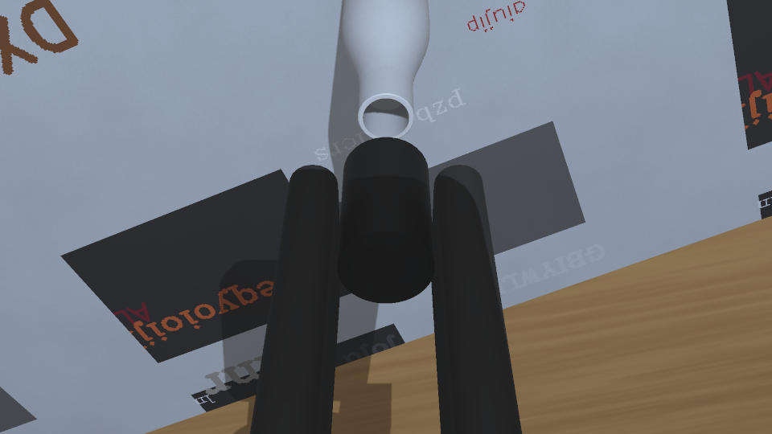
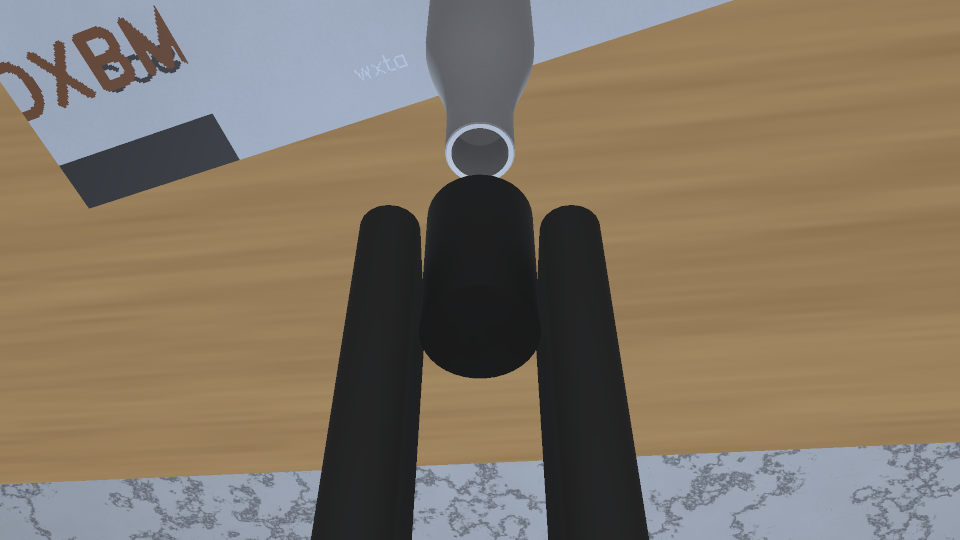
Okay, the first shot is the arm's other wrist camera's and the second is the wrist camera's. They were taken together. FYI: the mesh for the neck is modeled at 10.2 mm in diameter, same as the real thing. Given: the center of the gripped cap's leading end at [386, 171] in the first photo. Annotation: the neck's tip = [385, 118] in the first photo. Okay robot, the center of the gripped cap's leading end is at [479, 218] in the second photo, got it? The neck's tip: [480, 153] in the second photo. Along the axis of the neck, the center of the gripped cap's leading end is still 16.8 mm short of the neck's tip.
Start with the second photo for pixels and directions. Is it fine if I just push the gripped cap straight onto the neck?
Yes. It's lined up and straight, so push it straight on.
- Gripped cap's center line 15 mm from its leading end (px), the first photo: [386, 229]
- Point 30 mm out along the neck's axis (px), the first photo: [385, 222]
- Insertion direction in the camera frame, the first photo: [0.00, -0.62, 0.78]
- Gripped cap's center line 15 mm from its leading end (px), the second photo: [479, 286]
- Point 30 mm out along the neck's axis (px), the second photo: [480, 276]
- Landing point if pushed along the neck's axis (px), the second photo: [479, 154]
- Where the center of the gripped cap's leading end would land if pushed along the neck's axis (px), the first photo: [386, 117]
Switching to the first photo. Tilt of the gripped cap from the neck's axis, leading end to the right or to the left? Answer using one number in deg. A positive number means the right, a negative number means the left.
0.0
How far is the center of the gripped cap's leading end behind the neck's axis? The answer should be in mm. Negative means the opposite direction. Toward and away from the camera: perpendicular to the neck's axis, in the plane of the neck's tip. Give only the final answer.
0
